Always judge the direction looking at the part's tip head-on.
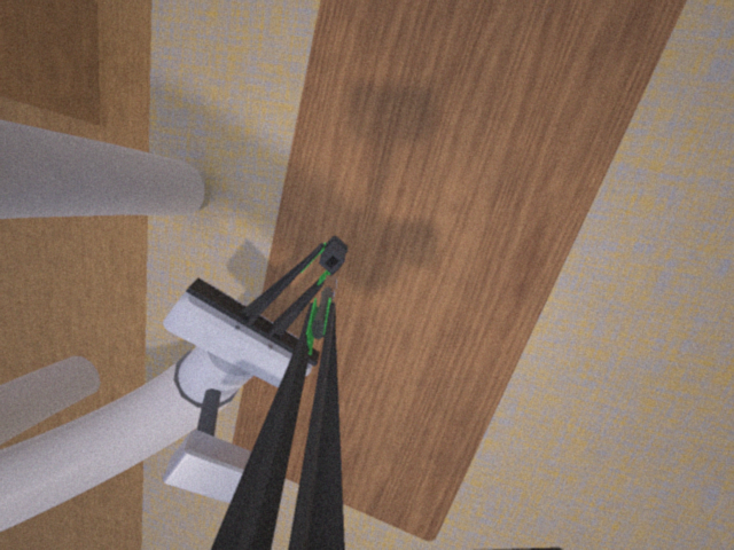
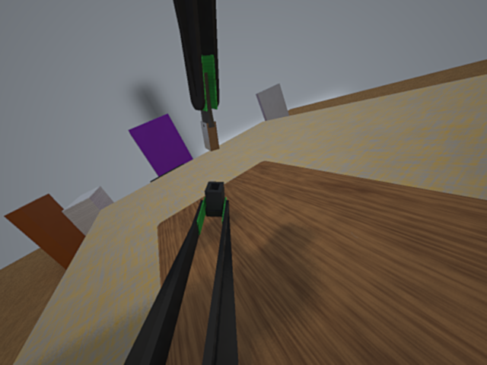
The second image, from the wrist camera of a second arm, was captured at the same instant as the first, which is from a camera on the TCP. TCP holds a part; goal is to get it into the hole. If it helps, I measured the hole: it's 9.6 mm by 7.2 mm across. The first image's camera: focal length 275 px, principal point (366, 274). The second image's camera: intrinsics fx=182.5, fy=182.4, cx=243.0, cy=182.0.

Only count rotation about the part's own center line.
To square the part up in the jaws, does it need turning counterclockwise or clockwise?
Clockwise
